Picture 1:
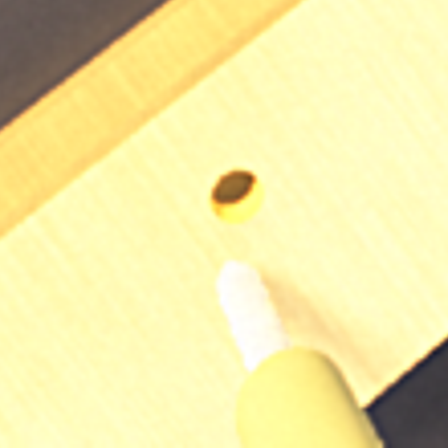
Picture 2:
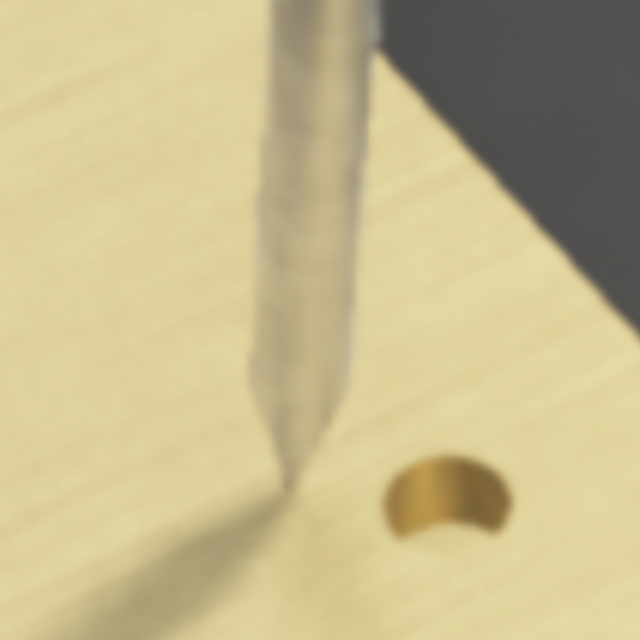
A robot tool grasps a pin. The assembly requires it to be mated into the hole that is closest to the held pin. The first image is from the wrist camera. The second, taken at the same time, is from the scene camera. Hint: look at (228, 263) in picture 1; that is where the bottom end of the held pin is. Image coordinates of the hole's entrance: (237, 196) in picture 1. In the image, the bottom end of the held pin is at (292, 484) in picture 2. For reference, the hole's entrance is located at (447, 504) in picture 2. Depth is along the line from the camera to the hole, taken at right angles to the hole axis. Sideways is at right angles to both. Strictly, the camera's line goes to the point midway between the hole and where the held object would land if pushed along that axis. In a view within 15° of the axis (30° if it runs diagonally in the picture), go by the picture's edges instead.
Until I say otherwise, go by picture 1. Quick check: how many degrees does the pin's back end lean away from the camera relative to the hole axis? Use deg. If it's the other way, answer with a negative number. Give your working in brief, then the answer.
If it were straight, the pin would be seen about 26° from end-on
It's seen about 21° from end-on
Its back end leans 26 - 21 = 5° nearer to the camera, so its tip points further from the camera
Final answer: -5
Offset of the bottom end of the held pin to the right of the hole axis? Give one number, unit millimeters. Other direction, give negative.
-3.1
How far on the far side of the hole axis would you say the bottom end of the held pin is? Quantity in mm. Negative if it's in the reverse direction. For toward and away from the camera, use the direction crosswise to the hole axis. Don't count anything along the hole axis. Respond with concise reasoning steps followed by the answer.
Picture 1: tip at (228, 263), hole at (237, 196)
Picture 2: tip at (292, 484), hole at (447, 504)
Let g be the gap along the axis, d the offset away from picture 1's camera, and s the offset to the right in picture 1
s ≈ -3.1 mm
In picture 1 it looks 5.4 mm out along the axis: 0.41 g + 0.91 d + 0.02 s = 5.4
In picture 2 it looks 1.2 mm out along the axis: 0.66 g - 0.2 d - 0.72 s = 1.2
Solving: g = 0.2 mm, d = 5.9 mm
Final answer: 5.9
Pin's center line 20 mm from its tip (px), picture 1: (263, 340)
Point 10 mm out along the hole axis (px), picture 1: (254, 239)
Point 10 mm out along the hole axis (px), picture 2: (439, 339)
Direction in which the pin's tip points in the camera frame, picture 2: [-0.09, 0.71, 0.70]
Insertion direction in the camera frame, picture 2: [0.01, 0.71, 0.70]
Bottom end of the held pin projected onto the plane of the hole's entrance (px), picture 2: (292, 487)
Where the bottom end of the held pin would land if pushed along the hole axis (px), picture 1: (228, 262)
